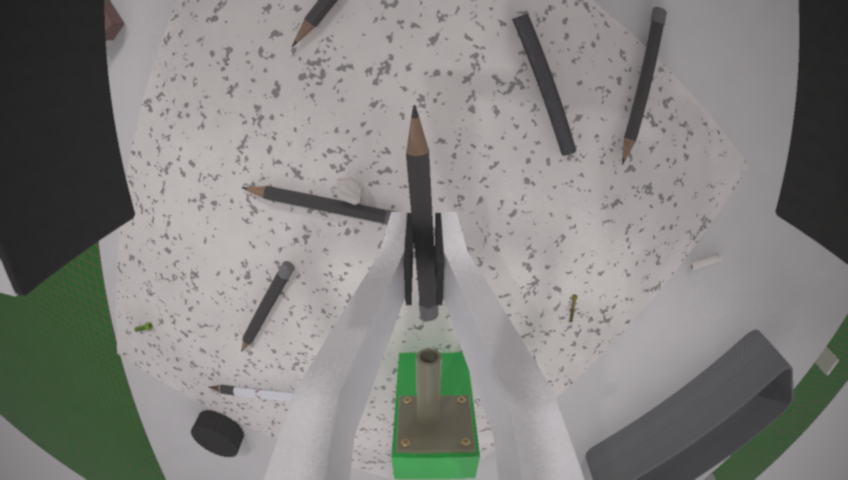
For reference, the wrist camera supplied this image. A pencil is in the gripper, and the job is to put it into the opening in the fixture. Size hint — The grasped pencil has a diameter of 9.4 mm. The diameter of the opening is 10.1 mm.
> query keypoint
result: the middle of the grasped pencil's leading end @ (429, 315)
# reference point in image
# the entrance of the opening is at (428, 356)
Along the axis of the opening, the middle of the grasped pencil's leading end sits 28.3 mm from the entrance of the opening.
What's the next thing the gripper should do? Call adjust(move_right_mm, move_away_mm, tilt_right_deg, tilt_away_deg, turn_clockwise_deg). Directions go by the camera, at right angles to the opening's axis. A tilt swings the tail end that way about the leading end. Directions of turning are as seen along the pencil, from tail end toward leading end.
adjust(0.0, 0.0, 3, 12, 0)
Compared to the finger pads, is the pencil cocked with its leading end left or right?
right
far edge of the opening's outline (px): (428, 350)
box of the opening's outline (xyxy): [419, 350, 438, 363]
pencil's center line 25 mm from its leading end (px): (426, 278)
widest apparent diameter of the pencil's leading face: 15 px
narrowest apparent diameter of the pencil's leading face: 11 px
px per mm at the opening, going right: 1.9
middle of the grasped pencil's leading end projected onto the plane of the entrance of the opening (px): (428, 356)
